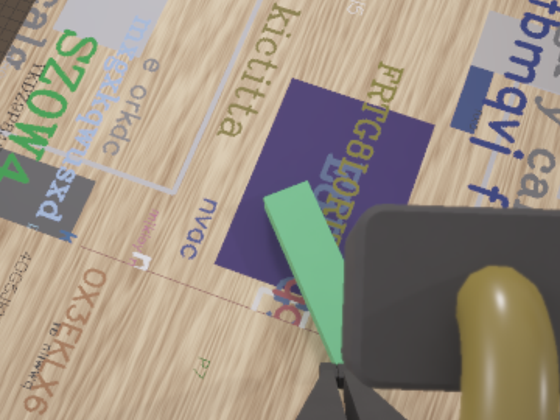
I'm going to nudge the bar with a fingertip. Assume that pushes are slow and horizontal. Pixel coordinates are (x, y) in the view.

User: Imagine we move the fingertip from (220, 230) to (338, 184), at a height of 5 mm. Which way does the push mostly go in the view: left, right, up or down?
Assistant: right

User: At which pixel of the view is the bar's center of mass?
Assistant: (323, 279)

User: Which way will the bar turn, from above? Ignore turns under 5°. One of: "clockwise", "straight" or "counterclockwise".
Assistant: clockwise
